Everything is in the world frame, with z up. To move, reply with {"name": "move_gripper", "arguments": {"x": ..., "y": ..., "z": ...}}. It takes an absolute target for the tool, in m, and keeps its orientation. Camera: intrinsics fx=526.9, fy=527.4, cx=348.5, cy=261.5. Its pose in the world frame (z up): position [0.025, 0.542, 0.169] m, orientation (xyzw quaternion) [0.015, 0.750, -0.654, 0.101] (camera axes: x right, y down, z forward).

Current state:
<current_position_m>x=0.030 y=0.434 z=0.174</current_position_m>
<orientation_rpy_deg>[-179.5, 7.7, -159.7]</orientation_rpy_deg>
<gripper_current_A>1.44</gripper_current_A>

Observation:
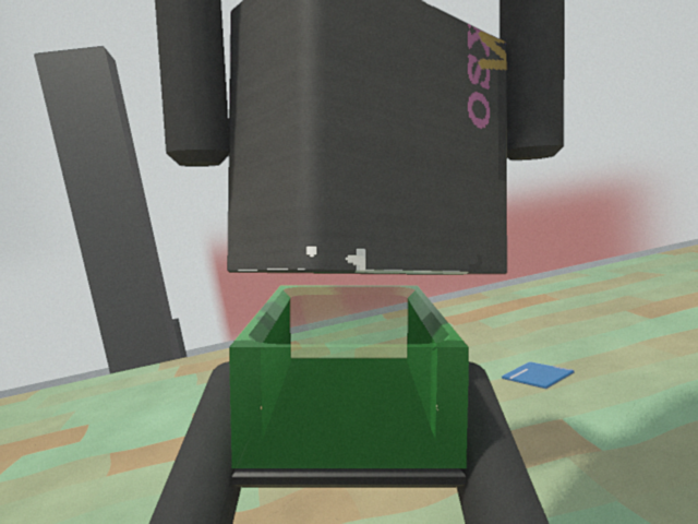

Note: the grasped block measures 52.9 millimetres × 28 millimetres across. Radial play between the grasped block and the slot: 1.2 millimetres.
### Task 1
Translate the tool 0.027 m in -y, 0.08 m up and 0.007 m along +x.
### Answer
{"name": "move_gripper", "arguments": {"x": 0.037, "y": 0.407, "z": 0.254}}
